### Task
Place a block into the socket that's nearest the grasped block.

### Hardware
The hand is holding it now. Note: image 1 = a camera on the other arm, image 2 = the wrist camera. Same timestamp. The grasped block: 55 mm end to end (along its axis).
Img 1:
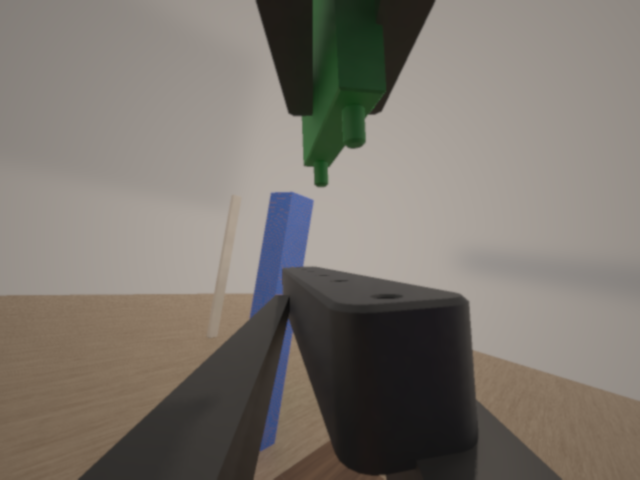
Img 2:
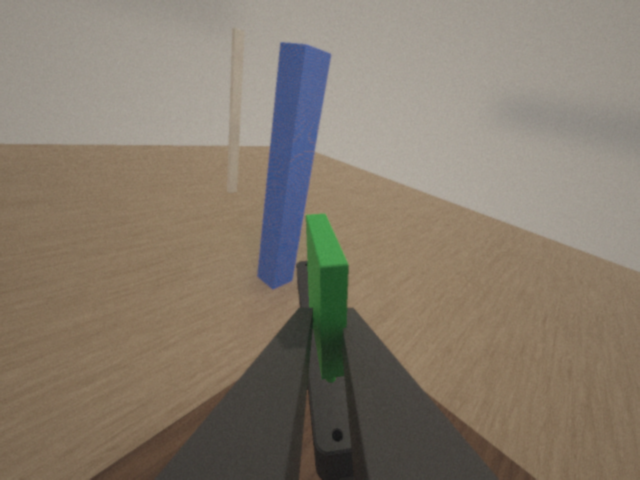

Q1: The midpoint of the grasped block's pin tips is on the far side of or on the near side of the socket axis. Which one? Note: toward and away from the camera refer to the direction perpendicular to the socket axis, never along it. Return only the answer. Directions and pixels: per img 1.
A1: far side

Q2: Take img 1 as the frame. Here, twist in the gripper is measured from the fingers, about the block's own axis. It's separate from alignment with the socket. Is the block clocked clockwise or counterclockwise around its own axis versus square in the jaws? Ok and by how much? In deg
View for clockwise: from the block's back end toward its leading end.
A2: counterclockwise, 9 deg

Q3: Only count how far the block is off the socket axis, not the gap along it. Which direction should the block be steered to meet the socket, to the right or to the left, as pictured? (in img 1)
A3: It should be steered to the right.

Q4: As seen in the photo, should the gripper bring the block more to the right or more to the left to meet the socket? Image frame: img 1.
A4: It should bring it more to the right.

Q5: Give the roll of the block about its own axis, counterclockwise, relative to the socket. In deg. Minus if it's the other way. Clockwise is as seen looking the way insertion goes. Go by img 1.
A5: 1
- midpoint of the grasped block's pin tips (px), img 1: [334, 170]
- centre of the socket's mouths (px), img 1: [356, 286]
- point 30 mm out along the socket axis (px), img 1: [349, 146]
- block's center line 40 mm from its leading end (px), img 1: [327, 9]
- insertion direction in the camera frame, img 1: [0.04, 1.00, -0.06]
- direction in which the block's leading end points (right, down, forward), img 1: [0.04, 1.00, -0.06]
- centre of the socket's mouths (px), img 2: [331, 400]
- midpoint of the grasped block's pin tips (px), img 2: [324, 348]
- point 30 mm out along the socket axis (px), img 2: [331, 354]
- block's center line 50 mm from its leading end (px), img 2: [323, 247]
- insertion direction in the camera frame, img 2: [0.01, 0.89, 0.45]
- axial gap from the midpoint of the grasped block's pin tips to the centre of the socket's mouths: 27 mm
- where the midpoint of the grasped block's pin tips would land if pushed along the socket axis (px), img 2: [324, 388]
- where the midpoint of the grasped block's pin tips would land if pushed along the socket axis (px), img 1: [339, 284]

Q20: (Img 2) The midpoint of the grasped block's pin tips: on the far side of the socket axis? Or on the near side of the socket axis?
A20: far side

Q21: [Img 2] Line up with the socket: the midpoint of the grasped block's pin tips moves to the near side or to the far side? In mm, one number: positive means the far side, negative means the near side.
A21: -6
